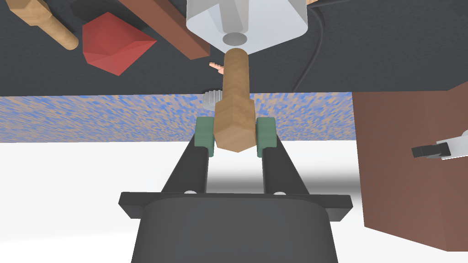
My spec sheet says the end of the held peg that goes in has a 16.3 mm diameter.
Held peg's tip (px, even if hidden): x=236, y=57
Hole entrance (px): x=234, y=39
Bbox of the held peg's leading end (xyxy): [226, 48, 246, 65]
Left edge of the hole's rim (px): x=222, y=39
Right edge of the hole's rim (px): x=247, y=39
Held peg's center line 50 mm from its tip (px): x=235, y=111
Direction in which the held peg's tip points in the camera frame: [0.02, -0.80, 0.60]

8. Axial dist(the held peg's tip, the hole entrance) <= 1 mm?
No
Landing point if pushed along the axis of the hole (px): x=236, y=38
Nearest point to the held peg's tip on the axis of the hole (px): x=234, y=58
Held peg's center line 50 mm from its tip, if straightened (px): x=236, y=129

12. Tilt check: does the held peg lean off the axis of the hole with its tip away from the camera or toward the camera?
Away

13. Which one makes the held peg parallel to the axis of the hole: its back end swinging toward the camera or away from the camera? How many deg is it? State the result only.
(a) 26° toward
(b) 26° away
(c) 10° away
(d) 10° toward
b
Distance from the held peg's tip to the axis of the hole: 1.4 mm
